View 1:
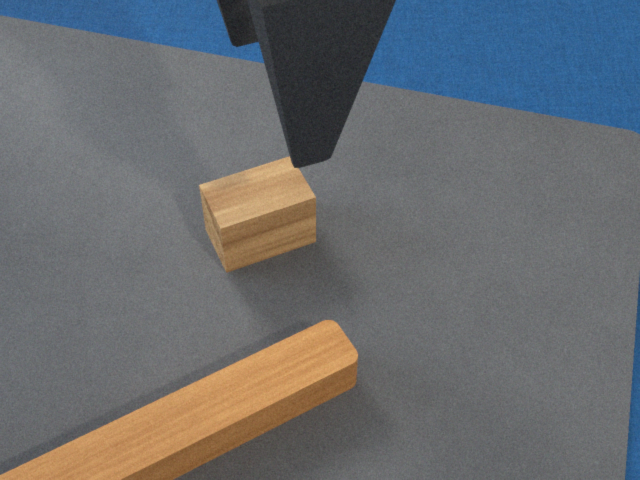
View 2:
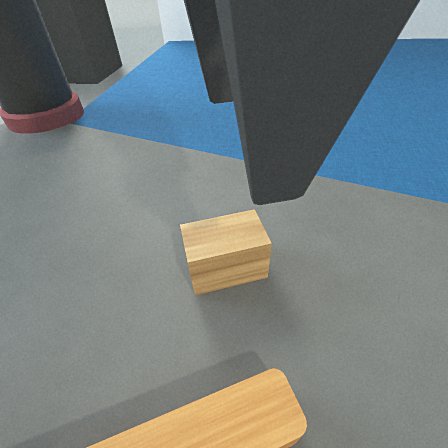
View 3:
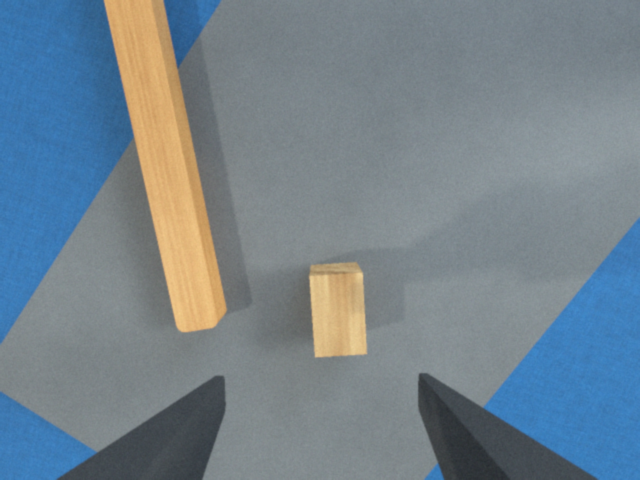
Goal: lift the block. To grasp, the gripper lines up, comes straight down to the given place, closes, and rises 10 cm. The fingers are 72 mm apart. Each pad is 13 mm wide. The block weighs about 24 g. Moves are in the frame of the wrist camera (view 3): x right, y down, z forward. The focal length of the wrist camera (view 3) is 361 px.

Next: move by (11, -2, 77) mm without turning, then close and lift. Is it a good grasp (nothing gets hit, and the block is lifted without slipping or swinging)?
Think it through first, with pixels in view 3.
Open fingertips: (277, 332) and (400, 331)
Their height above the table: 15 mm
Way in: clear.
The fingers overlap it by 16 mm from their tips.
Width at the pads: 28 mm
Once gripped, the pads press on it head-on.
Weight: about 24 g
Center of mass: (337, 306), 17 mm horizontally from the middle of where it's gripped
The pads can hold that.
Answer: Yes

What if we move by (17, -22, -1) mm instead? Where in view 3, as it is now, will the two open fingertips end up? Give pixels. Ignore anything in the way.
(271, 333) and (466, 331)

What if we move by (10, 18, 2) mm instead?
(251, 437) and (442, 435)
